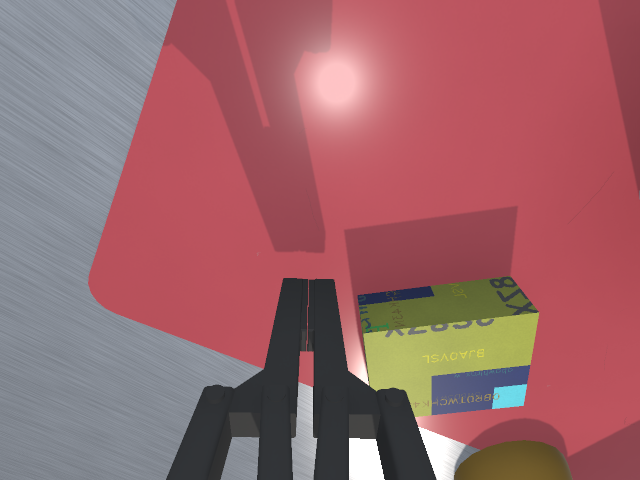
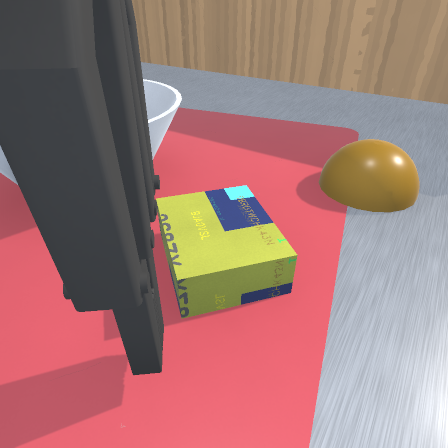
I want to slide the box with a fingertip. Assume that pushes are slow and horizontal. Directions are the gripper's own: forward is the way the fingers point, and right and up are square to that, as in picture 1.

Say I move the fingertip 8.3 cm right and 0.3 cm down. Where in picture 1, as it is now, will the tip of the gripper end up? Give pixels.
(519, 300)

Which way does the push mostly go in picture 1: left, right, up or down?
right

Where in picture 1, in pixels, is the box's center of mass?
(440, 350)

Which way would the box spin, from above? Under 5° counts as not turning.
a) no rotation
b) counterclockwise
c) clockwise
c
